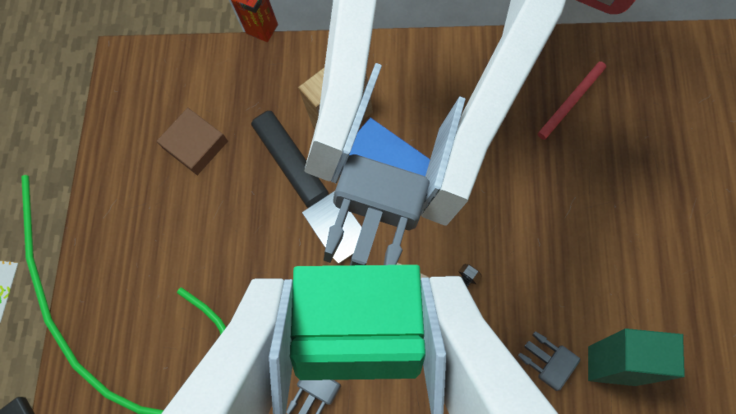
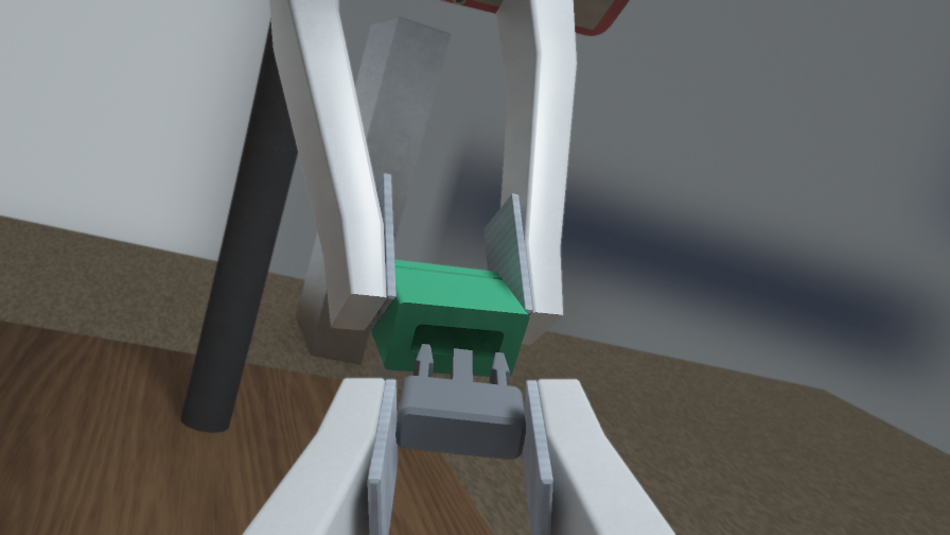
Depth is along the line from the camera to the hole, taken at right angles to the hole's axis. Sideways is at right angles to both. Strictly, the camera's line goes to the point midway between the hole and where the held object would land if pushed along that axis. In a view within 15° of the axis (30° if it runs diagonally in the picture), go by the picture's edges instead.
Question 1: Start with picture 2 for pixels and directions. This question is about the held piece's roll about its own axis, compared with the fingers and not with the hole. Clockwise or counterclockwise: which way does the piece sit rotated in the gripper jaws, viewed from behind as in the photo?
Clockwise

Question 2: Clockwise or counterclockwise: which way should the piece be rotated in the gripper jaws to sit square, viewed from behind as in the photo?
Counterclockwise

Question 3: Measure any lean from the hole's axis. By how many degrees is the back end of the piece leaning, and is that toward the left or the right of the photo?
12°, toward the left.

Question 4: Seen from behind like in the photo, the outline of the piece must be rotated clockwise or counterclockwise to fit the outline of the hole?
clockwise

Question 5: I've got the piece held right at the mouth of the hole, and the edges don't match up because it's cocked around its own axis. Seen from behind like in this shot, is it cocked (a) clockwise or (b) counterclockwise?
b

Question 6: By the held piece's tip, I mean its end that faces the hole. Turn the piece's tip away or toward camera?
toward

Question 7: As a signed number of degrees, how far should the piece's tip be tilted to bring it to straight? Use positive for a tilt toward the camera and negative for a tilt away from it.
+12°

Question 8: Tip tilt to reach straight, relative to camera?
12° toward the camera.

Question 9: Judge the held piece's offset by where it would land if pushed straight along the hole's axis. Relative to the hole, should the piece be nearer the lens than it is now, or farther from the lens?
Nearer

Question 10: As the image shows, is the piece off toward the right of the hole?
No
